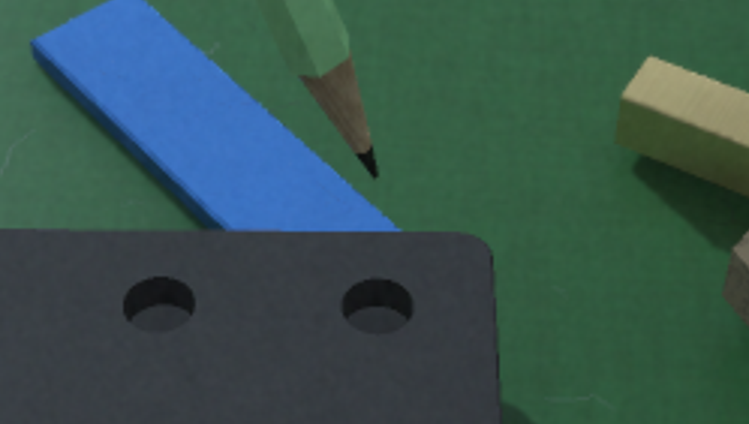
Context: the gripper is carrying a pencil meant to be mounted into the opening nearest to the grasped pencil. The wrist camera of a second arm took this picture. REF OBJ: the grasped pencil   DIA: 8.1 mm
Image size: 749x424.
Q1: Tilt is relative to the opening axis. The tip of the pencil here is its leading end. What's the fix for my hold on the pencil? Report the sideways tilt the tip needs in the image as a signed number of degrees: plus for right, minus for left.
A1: -20°

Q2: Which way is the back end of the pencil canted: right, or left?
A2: It's canted left.

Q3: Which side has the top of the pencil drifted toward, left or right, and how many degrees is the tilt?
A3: Left, 20°

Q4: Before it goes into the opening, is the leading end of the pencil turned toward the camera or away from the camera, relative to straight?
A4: toward
